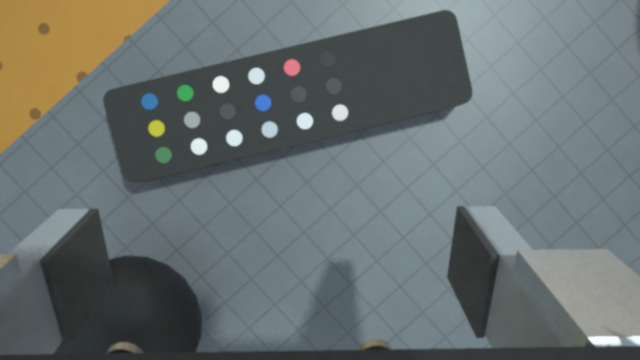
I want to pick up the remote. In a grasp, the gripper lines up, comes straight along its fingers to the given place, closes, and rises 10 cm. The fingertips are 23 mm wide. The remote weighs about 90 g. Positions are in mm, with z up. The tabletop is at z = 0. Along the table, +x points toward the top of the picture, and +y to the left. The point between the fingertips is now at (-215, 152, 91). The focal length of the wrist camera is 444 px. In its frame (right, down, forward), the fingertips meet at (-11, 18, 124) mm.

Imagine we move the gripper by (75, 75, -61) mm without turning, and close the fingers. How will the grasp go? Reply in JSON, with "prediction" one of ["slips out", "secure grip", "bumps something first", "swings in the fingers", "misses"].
{"prediction": "misses"}
